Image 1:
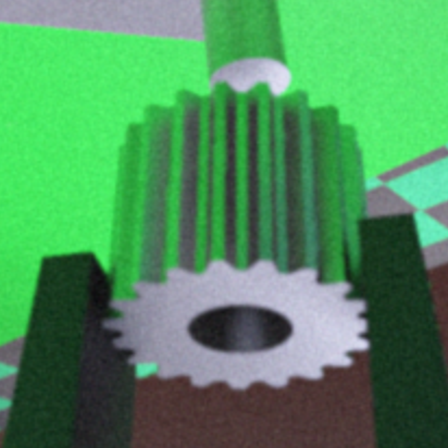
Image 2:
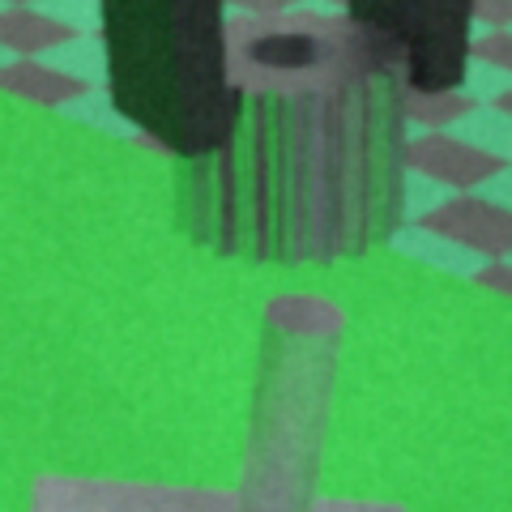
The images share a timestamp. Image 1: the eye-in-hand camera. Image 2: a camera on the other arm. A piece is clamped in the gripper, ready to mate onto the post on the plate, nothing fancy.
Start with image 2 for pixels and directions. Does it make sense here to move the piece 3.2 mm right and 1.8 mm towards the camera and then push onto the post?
Not yet. Tilt the piece's tail end 7° right, pivoting on its leading end. Then make that move, and push it straight on.
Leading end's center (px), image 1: (240, 155)
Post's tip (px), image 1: (249, 81)
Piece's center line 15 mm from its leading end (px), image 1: (240, 286)
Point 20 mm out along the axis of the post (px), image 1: (272, 245)
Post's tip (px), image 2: (304, 313)
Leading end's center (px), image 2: (289, 216)
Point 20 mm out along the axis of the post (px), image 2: (328, 153)
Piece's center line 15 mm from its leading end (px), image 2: (289, 89)
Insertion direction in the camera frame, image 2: [-0.10, 0.81, 0.57]
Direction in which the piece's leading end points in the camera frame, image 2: [0.03, 0.84, 0.54]
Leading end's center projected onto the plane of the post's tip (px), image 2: (277, 302)
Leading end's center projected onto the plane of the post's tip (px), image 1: (229, 69)
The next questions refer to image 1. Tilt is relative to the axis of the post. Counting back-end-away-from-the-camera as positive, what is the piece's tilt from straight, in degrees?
-5 degrees
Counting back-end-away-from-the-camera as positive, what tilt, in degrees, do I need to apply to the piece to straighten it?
5 degrees
